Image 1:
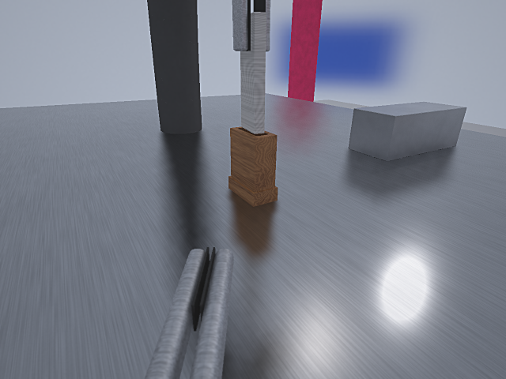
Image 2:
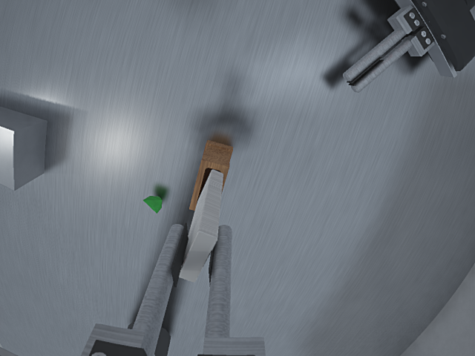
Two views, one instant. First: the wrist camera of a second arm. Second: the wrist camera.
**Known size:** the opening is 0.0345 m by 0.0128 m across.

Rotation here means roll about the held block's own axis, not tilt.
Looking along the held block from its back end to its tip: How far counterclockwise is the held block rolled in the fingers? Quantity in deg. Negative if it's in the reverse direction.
-24.8
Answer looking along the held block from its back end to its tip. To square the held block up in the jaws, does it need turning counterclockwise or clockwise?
Counterclockwise
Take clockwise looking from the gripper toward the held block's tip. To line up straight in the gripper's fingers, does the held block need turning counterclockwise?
Yes
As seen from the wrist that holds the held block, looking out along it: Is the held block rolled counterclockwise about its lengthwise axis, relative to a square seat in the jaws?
No
